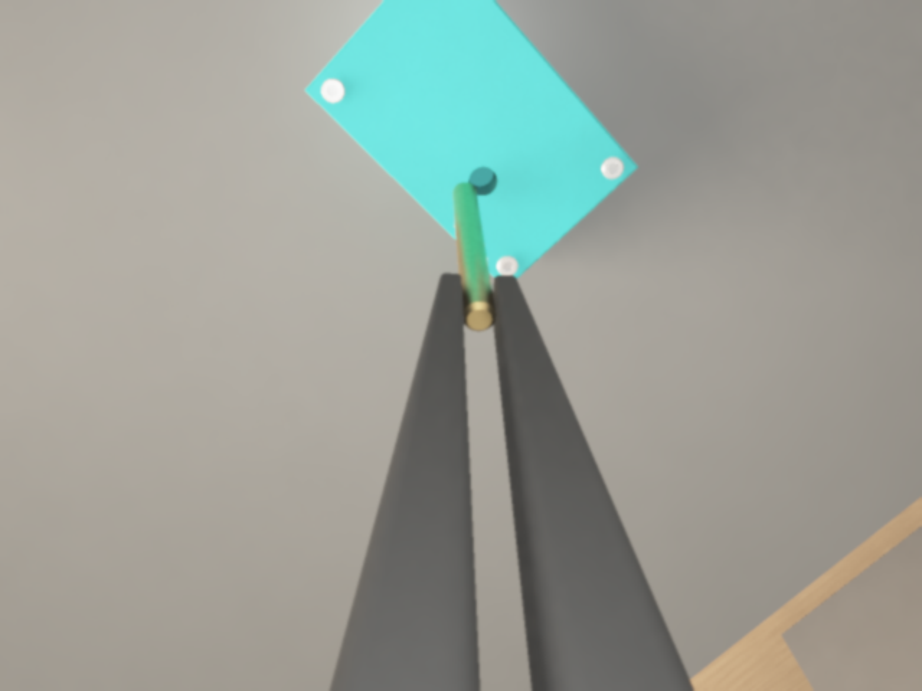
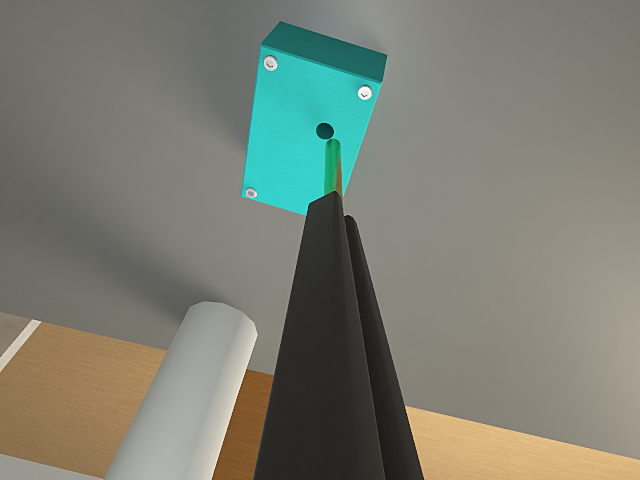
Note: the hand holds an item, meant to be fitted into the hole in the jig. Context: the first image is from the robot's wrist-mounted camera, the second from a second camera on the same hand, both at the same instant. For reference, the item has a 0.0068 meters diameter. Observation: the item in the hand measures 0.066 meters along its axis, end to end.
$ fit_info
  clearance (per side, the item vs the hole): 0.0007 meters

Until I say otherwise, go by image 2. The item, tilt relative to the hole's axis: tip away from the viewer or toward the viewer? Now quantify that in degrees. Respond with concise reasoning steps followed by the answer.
Tip at (333, 145)
30 mm back along its center line: (333, 176)
If it were straight, that would be at (320, 183)
The difference has a component of 9.5 px toward the viewer
At about 2.15 px/mm, that's 9.5 / 2.15 = 4.4 mm
Its back end leans asin(4.4 / 30) = 8° that way, so its tip points away from the viewer
Answer: 8° away
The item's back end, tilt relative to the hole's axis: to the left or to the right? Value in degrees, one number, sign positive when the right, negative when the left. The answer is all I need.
7
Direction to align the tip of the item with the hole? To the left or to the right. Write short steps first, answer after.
Tip at (333, 145), hole at (324, 131)
Gap along the axis ≈ 5.3 mm
Pushed straight in, it lands at (334, 139)
Its miss has a component of 12.1 px to the right
Scale that way ≈ 2.25 px/mm
Offset = 12.1 / 2.25 = 5.4 mm
Answer: left
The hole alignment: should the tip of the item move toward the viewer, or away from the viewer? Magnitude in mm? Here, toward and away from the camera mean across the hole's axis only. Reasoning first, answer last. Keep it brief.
Tip at (333, 145), hole at (324, 131)
Gap along the axis ≈ 5.3 mm
Pushed straight in, it lands at (334, 139)
Its miss has a component of 4.1 px away from the viewer
Scale that way ≈ 2.01 px/mm
Offset = 4.1 / 2.01 = 2.0 mm
Answer: 2.0 mm toward
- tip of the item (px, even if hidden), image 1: (464, 192)
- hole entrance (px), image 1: (483, 181)
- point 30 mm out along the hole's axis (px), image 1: (490, 203)
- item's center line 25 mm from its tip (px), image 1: (469, 230)
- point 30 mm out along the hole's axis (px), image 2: (311, 167)
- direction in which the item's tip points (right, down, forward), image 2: [0.02, -0.59, 0.81]
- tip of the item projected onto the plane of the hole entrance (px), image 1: (463, 188)
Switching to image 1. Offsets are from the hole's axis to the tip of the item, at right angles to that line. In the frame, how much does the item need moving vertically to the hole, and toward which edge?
2.0 mm, toward the top edge
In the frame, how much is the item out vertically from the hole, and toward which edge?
2.0 mm, toward the bottom edge
